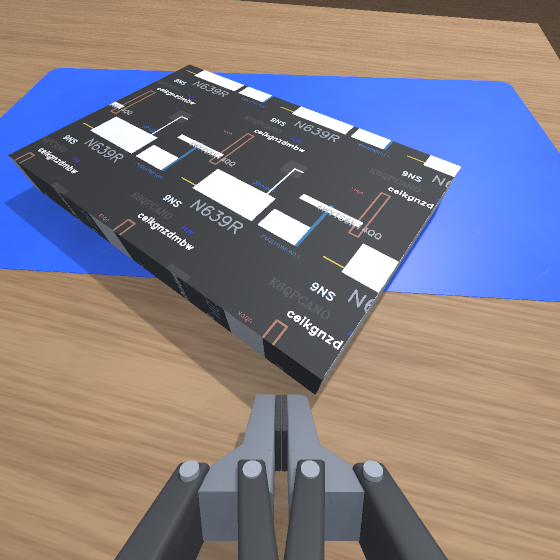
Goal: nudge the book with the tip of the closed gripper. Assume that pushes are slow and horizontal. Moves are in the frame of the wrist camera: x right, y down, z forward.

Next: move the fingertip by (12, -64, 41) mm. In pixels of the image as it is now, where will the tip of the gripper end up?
(304, 245)

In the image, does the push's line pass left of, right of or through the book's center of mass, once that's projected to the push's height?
Right of it

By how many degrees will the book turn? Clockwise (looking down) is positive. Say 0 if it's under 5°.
-24

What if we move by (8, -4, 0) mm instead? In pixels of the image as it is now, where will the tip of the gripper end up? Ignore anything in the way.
(303, 401)
